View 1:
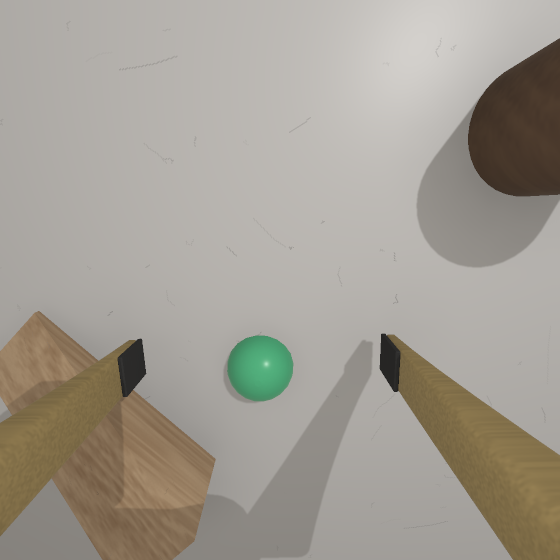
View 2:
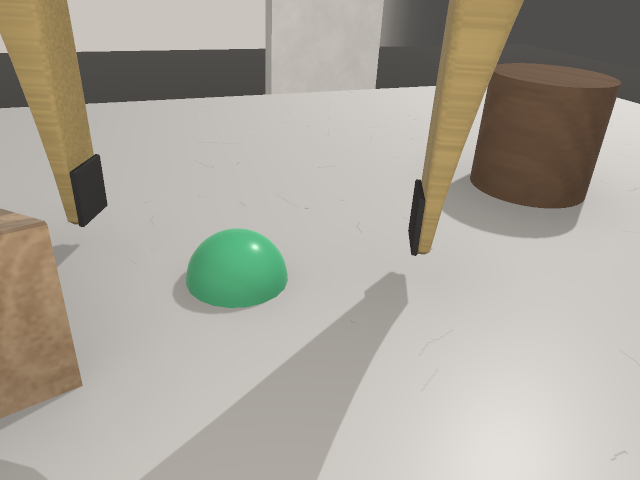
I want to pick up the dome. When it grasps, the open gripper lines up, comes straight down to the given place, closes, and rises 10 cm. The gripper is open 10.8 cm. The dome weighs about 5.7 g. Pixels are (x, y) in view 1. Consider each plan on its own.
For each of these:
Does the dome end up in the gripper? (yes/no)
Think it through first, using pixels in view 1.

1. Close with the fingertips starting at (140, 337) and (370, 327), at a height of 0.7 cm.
Way in: clear.
The fingers overlap it by 0.5 cm from their tips.
They meet a corner or a slope.
That's too steep for friction to hold.
Answer: no

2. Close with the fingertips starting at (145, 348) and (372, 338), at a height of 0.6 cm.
Way in: clear.
The fingers overlap it by 1.0 cm from their tips.
They meet a corner or a slope.
That's too steep for friction to hold.
Answer: no
